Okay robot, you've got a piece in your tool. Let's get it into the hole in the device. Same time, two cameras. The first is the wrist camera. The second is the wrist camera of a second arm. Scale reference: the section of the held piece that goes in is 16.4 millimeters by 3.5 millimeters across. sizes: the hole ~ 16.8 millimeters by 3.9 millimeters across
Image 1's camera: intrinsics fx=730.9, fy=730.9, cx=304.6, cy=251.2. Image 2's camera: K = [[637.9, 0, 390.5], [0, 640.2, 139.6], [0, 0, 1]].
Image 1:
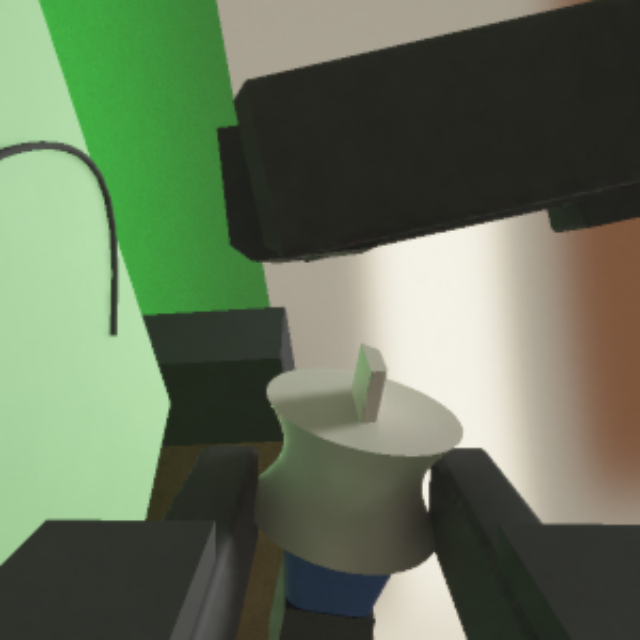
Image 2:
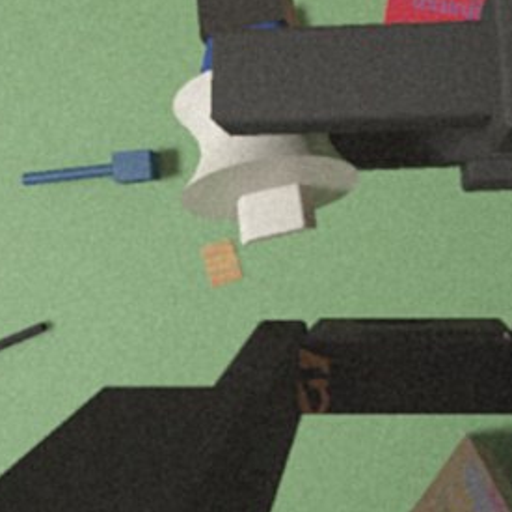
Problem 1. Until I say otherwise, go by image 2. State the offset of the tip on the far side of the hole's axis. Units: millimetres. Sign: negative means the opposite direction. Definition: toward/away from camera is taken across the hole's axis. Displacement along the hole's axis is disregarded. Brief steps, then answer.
Image 2: tip at x=277, y=235, hole at x=392, y=322
Image 1: tip at x=374, y=358, hole at x=307, y=258
Let g be the gap along the axis, d the offset away from image 2's camera, and s the offset to the right in image 2
s ≈ -24.7 mm
In image 2 it looks 17.3 mm out along the axis: 0.98 g + 0.17 d + 0.01 s = 17.3
In image 1 it looks 10.3 mm across the axis (right is positive): -0.99 d - 0.12 s = 10.3
Solving: g = 19.2 mm, d = -7.4 mm
So: -7.4
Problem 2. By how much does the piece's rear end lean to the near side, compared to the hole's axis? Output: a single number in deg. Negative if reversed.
-19
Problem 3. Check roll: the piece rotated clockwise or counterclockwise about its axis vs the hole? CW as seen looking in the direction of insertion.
clockwise
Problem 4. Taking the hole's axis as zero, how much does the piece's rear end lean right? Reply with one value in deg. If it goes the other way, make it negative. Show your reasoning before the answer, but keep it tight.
Tip at x=277, y=235
50 mm back along its center line: x=252, y=34
If it were straight, that would be at x=282, y=1
The difference has a component of 37.1 px left
At about 4.44 px/mm, that's 37.1 / 4.44 = 8.4 mm
Its rear end leans asin(8.4 / 50) = 10° that way, so its tip points right
So: -10
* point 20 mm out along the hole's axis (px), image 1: x=322, y=389
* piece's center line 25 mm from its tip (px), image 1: x=348, y=481
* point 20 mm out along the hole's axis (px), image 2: x=392, y=230
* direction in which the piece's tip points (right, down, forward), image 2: [0.19, 0.90, -0.39]
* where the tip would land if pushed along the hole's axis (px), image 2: x=276, y=330
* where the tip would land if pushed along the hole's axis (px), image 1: x=362, y=254
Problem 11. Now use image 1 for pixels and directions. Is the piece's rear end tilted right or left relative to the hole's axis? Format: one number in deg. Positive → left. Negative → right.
18
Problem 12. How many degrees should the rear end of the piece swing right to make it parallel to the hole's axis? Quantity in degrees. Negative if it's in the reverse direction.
18
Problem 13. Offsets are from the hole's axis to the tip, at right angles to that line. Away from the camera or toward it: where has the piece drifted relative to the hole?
Away from it
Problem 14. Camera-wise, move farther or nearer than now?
Nearer
